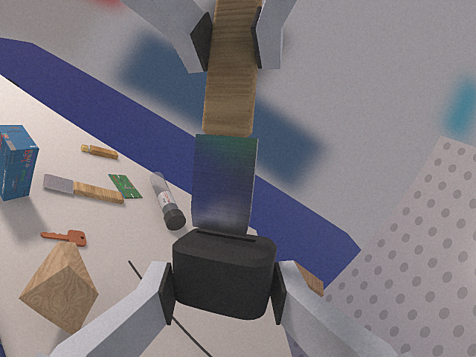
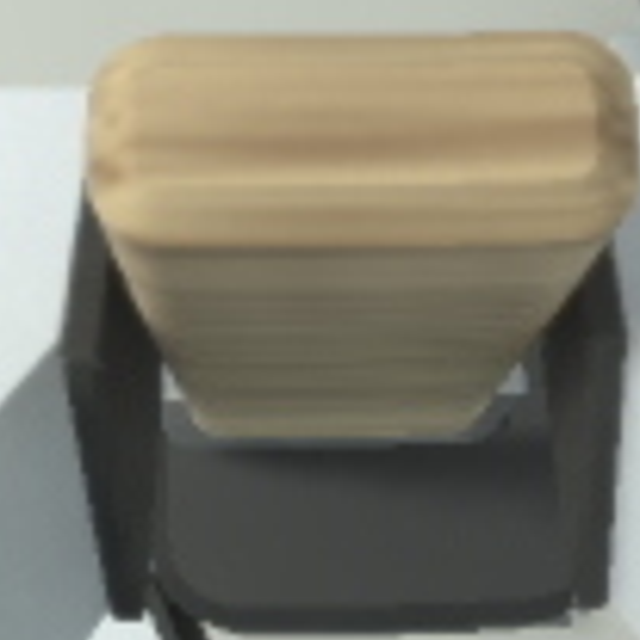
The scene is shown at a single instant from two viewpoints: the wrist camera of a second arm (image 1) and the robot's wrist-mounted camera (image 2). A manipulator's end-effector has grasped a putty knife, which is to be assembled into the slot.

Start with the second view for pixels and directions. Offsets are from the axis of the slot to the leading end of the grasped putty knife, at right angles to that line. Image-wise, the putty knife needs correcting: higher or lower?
Higher
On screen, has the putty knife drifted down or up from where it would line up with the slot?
Down
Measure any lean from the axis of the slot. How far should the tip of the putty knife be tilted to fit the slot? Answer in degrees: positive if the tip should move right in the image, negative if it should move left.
+2°
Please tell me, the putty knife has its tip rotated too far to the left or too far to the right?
Too far to the left.
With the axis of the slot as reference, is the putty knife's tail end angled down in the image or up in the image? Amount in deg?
1° down
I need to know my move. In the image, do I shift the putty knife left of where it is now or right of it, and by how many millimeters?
Right of it, 2 mm
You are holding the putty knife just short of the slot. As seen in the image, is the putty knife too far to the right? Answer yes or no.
No
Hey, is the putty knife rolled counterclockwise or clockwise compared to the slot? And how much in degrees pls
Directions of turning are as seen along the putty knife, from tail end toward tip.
0°
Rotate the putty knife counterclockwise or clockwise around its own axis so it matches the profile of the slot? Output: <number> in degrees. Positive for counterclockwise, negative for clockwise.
0
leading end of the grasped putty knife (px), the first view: (218, 231)
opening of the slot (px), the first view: (225, 236)
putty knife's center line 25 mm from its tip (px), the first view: (222, 176)
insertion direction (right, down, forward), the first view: [-0.06, 0.99, 0.12]
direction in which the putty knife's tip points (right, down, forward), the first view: [-0.09, 0.98, 0.15]
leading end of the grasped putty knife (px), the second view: (327, 439)
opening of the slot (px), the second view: (351, 409)
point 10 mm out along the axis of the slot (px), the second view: (350, 394)
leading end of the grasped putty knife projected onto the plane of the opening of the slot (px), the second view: (328, 443)
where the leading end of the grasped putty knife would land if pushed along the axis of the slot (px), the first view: (218, 237)
